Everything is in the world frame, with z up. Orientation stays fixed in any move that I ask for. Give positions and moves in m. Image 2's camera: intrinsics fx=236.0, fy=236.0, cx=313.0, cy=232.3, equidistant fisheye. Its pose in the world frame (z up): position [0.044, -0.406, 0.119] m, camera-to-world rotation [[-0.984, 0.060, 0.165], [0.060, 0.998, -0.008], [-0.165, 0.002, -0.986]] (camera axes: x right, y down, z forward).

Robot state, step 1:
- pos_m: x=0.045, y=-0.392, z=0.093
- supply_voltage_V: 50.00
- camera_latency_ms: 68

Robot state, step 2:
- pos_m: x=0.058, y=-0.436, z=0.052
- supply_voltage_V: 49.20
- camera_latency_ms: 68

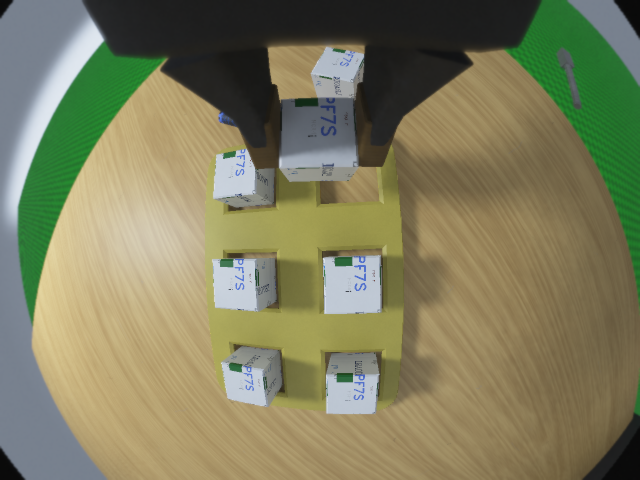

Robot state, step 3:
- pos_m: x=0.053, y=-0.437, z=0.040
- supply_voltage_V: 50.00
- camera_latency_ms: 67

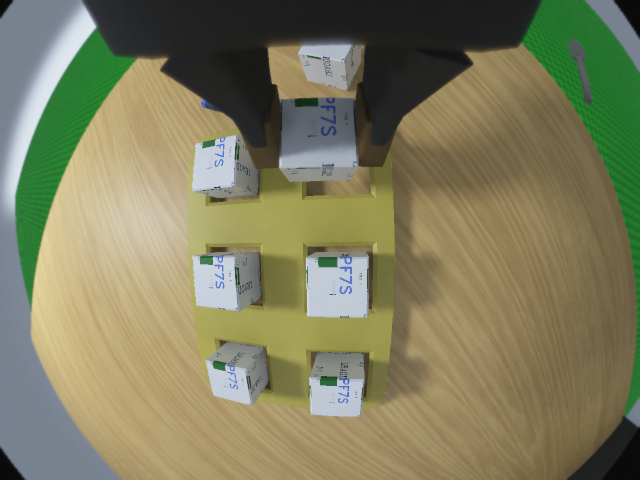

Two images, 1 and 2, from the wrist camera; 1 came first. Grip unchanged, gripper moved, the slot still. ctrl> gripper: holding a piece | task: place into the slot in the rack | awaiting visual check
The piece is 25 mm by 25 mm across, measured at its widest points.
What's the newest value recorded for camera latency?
67 ms
